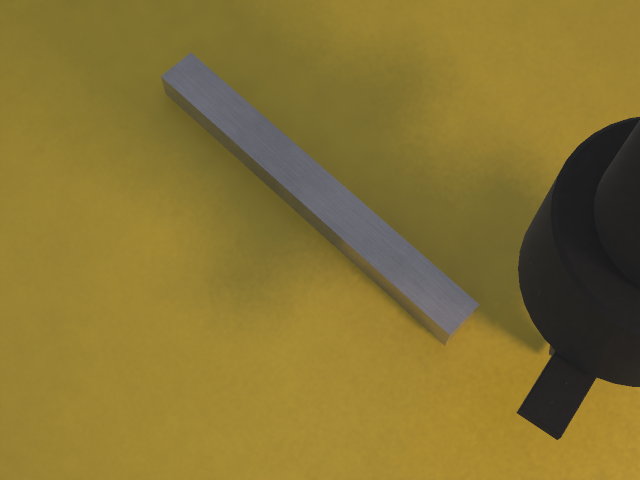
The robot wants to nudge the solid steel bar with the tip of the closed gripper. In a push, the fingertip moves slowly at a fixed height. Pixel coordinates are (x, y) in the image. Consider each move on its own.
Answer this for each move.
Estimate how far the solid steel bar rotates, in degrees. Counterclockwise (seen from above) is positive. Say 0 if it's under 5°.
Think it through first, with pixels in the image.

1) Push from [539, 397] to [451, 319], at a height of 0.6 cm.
Center of mass: [311, 191]
The line of the push goes through the center of mass.
That leaves almost no lever to turn it.
Answer: 0

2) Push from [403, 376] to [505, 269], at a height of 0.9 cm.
Center of mass: [311, 191]
Looking along the push, its line passes 9.9 cm right of the center of mass.
Pushing on the right turns it counterclockwise.
Answer: 22
